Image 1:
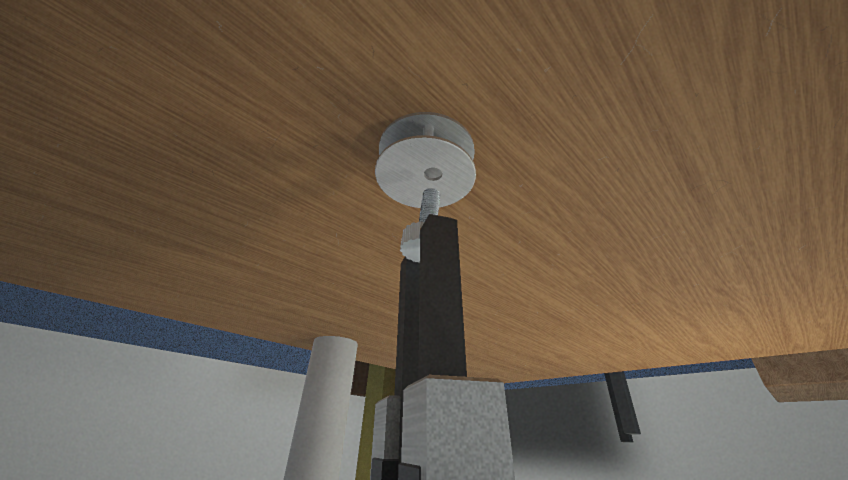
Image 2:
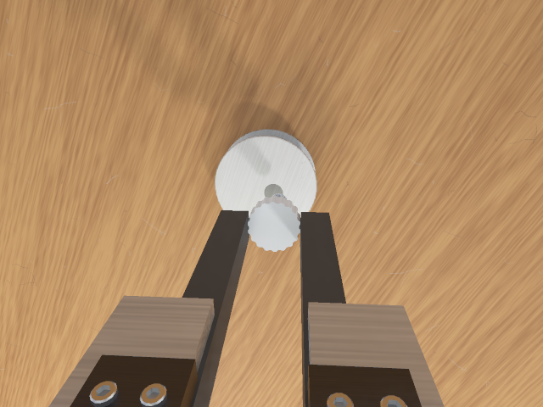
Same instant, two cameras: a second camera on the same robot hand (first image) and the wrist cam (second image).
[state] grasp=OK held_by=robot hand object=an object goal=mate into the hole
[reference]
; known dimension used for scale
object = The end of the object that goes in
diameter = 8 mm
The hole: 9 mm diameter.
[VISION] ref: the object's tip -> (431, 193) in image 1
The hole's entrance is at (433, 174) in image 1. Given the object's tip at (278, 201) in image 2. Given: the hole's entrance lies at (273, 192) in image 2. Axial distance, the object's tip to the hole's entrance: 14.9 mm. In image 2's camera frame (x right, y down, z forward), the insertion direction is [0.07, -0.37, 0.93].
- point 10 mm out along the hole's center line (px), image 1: (432, 190)
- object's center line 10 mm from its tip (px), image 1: (429, 210)
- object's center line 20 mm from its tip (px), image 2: (275, 217)
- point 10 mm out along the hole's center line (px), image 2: (272, 200)
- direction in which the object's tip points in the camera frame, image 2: [0.08, -0.30, 0.95]
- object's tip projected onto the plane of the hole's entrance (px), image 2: (280, 190)
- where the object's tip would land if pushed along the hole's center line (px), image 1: (432, 169)
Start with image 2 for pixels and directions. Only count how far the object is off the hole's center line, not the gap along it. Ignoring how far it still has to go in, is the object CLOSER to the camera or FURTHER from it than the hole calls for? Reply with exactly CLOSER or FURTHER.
CLOSER
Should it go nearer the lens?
No
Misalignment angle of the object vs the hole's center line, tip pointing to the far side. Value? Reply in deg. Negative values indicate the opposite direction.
+4.0
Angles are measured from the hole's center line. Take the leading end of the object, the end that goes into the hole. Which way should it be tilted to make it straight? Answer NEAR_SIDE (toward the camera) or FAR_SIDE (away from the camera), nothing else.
NEAR_SIDE
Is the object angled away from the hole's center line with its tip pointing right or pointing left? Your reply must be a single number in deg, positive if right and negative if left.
+1.1
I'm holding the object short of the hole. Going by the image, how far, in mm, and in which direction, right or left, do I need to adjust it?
3.0 mm, left
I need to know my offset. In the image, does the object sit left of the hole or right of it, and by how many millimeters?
Right of it, 3.0 mm
